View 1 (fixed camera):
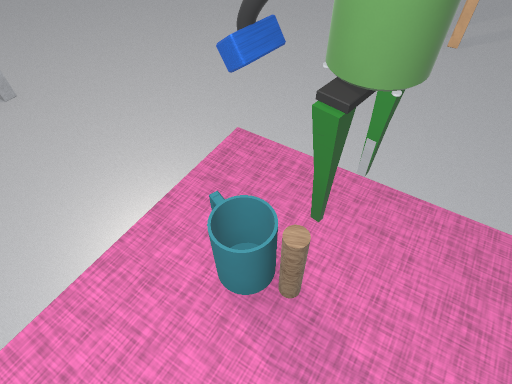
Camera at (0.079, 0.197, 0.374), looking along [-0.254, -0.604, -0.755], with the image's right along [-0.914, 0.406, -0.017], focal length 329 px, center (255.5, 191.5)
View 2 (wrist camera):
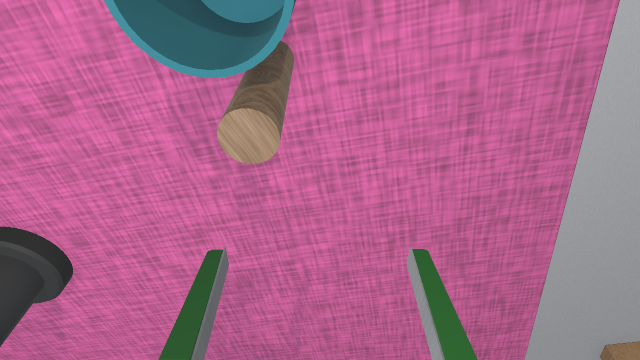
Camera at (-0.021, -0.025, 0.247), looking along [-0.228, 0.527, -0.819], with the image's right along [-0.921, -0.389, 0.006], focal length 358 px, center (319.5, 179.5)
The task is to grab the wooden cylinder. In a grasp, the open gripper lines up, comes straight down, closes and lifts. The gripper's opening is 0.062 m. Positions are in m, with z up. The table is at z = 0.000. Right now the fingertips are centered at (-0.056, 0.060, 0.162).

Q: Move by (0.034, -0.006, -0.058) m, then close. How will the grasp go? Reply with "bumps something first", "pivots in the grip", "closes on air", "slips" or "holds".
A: holds

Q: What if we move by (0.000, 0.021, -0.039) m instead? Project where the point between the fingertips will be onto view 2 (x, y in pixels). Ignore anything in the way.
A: (300, 221)

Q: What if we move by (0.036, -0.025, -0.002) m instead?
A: (237, 161)

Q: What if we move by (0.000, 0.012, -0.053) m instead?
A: (308, 189)

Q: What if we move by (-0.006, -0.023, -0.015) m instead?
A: (360, 187)
